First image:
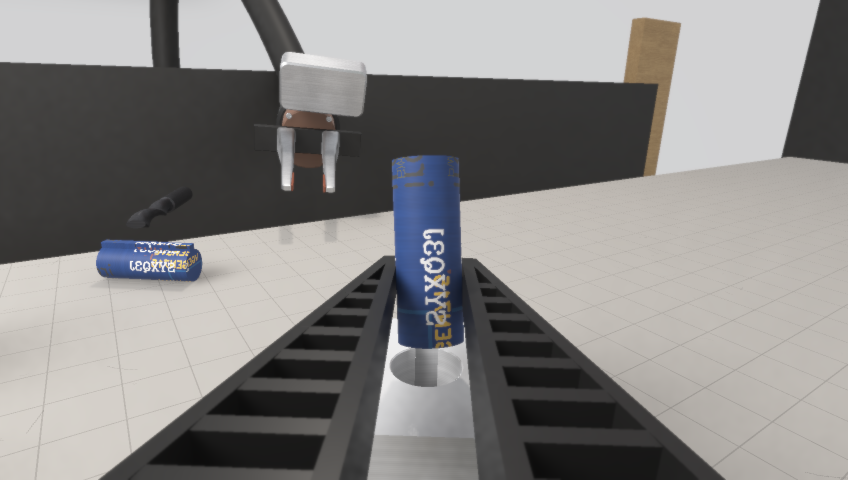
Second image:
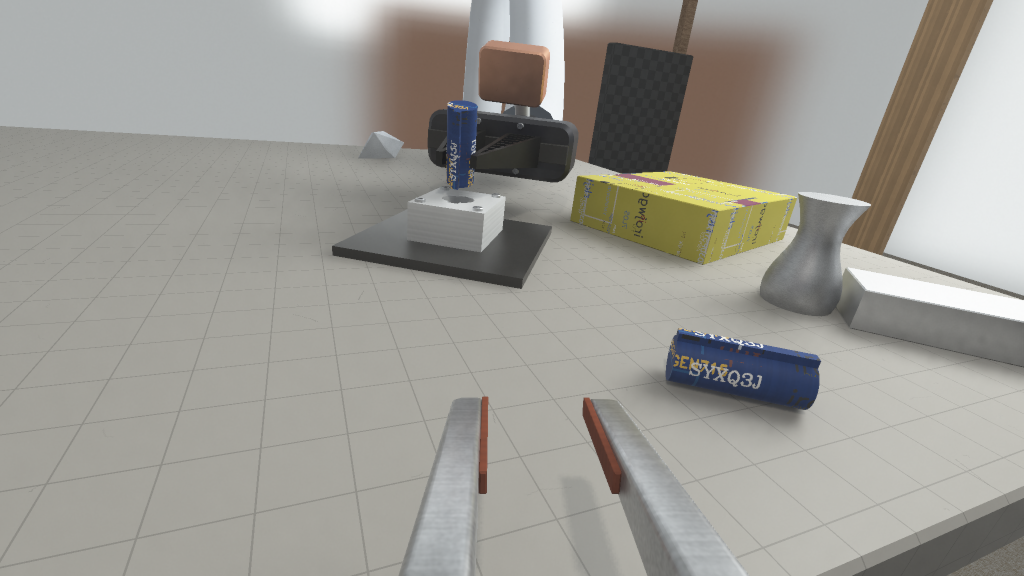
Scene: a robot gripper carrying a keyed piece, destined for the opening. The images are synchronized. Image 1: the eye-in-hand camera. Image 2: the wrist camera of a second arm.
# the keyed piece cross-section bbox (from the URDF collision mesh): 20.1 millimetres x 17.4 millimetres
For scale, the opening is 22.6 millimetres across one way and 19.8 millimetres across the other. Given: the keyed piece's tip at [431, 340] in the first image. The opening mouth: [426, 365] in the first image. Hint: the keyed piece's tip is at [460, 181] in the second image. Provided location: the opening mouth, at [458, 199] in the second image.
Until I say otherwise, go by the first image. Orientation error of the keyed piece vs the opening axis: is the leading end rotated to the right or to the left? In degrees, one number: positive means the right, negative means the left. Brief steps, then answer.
Leading end at [431, 340]
30 mm back along its center line: [427, 226]
If it were straight, that would be at [434, 231]
The difference has a component of 7.6 px to the left
At about 3.97 px/mm, that's 7.6 / 3.97 = 1.9 mm
Its upper end leans asin(1.9 / 30) = 4° that way, so its leading end points to the right
Final answer: +4

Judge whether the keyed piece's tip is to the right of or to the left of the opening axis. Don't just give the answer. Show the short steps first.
Leading end at [431, 340], opening at [426, 365]
Gap along the axis ≈ 10.3 mm
Pushed straight in, it lands at [429, 374]
Its miss has a component of 3.8 px to the right
Scale that way ≈ 3.67 px/mm
Offset = 3.8 / 3.67 = 1.0 mm
Final answer: Right

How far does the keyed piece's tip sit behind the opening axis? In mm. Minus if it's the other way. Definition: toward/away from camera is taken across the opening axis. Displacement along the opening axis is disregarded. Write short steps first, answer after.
The first image: leading end at [431, 340], opening at [426, 365]
The second image: leading end at [460, 181], opening at [458, 199]
Let g be the gap along the axis, d the offset away from the first image's camera, and s the offset to the right in the first image
s ≈ 1.0 mm
In the first image it looks 6.3 mm out along the axis: 0.85 g + 0.53 d = 6.3
In the second image it looks 11.0 mm out along the axis: 0.98 g - 0.2 d + 0.06 s = 11.0
Solving: g = 10.2 mm, d = -4.5 mm
Final answer: -4.5

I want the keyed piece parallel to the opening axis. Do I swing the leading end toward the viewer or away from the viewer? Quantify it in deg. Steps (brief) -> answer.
If it were straight, the keyed piece would be seen about 61° from end-on
It's seen about 77° from end-on
Its upper end leans 77 - 61 = 16° away from the viewer, so its leading end points toward the viewer
Final answer: Away, 16 degrees

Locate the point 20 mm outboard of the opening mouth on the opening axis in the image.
[428, 299]

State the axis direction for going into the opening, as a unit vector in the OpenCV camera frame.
[-0.02, 0.95, 0.31]

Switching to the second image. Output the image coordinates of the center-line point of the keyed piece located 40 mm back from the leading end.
[462, 118]

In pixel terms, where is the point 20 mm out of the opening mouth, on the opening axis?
[460, 166]

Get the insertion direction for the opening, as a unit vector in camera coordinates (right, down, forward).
[-0.10, 0.91, 0.39]

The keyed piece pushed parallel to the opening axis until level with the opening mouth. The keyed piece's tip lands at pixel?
[459, 197]

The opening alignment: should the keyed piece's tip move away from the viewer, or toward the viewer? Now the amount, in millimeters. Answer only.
Toward, 4.7 mm

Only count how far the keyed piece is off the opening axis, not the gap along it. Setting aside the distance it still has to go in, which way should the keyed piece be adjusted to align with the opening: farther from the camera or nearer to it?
Nearer
